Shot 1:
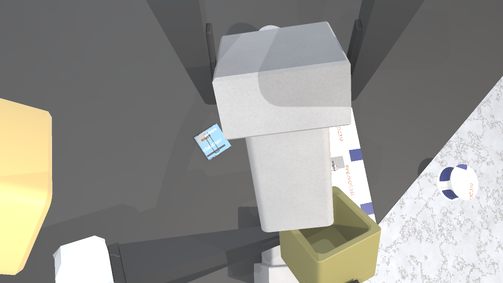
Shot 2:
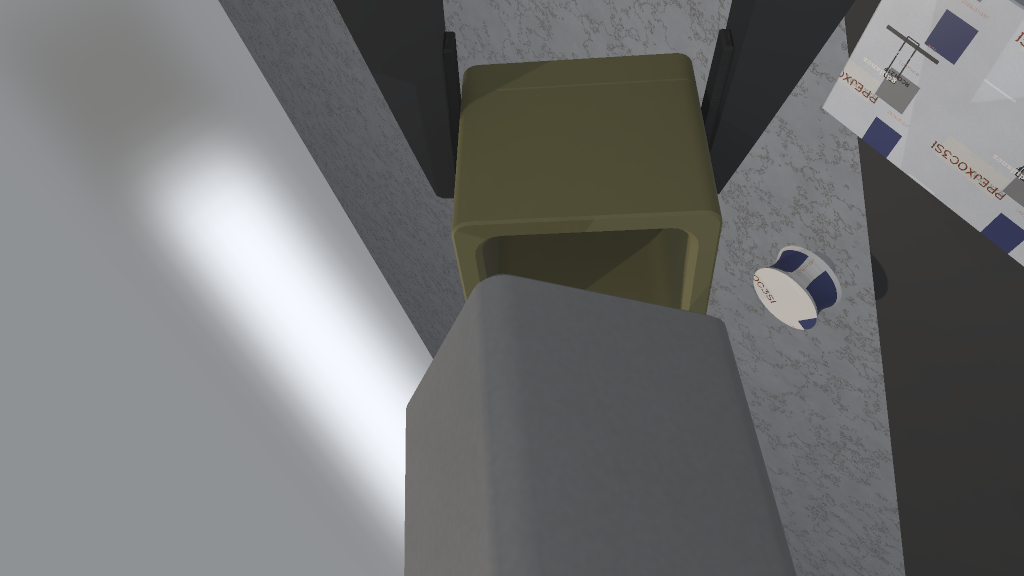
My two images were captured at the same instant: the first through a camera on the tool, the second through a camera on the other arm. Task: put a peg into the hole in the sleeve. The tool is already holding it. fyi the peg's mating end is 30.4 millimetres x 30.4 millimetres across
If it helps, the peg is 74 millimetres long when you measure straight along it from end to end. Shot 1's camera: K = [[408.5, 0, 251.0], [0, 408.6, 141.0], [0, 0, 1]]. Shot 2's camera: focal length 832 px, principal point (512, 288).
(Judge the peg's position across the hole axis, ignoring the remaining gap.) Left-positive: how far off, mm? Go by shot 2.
4.3 mm

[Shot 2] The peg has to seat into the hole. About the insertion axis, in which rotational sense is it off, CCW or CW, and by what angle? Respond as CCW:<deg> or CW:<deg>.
CW:27

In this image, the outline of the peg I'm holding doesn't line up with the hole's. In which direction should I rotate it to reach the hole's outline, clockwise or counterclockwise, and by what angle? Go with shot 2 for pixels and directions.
Counterclockwise, 27°.

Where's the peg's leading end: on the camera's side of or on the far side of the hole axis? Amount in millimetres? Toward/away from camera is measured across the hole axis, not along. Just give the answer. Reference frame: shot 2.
21.2 mm to the camera's side

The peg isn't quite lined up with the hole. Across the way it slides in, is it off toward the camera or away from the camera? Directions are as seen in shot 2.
toward

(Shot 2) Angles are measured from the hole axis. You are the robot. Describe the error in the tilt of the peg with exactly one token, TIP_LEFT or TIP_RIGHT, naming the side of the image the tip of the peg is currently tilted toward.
TIP_LEFT
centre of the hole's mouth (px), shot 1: (327, 220)
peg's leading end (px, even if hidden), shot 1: (294, 206)
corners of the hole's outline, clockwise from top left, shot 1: (285, 213), (334, 191), (371, 227), (319, 254)
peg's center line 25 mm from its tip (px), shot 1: (289, 161)
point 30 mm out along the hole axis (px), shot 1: (328, 175)
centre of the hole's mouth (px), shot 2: (586, 300)
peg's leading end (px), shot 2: (557, 364)
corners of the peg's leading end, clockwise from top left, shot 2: (490, 270), (719, 317), (607, 433), (411, 406)
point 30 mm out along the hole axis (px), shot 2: (596, 477)
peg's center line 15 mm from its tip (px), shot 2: (572, 479)
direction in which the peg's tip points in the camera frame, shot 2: [-0.07, -0.78, 0.62]
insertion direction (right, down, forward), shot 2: [0.01, -0.79, 0.61]
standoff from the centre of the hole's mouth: 25.0 mm
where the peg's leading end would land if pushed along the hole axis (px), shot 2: (553, 210)
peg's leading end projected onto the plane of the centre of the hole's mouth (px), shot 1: (296, 243)
